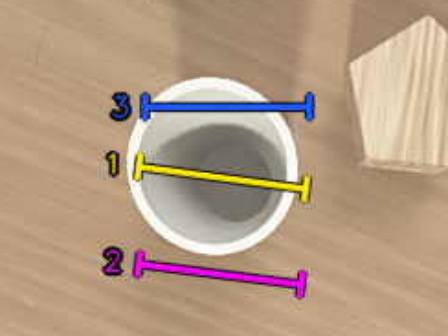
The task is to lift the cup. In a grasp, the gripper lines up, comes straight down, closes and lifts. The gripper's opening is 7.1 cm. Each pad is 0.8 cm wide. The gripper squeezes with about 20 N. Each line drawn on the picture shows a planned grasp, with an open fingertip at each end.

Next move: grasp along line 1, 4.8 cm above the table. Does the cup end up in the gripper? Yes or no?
Yes
